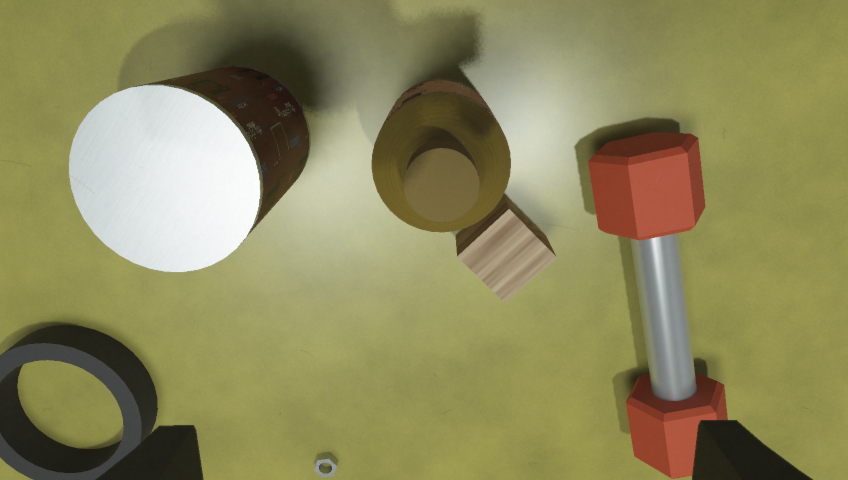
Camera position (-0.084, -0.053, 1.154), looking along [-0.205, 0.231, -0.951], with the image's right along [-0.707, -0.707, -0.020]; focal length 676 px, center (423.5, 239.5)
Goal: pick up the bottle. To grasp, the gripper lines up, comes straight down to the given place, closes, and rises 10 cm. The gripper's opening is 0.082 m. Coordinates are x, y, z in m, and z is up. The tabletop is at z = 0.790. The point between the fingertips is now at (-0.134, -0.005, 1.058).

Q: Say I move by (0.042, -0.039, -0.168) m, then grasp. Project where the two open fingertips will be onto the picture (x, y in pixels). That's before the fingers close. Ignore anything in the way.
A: (328, 56) and (545, 51)

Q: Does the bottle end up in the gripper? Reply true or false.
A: false

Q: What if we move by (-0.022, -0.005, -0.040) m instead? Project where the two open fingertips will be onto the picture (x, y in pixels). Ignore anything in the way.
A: (346, 397) and (708, 394)

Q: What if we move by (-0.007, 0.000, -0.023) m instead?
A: (266, 413) and (676, 409)
